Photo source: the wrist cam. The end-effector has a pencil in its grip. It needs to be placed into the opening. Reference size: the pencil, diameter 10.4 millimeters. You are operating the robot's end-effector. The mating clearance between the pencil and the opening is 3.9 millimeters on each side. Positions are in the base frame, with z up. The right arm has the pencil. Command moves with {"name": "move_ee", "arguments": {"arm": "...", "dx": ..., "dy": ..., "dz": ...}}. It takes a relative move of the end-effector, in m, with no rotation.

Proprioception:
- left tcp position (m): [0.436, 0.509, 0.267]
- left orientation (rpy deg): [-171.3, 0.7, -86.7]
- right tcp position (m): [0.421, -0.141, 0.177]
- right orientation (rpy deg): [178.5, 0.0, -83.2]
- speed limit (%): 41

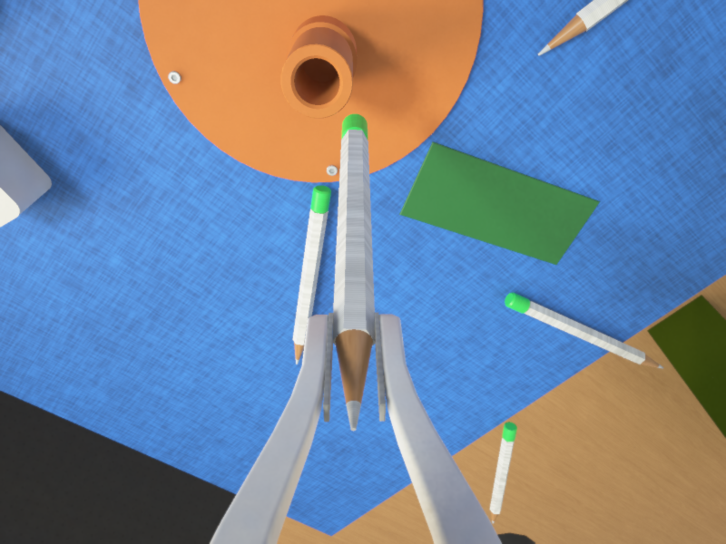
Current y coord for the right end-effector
-0.141 m
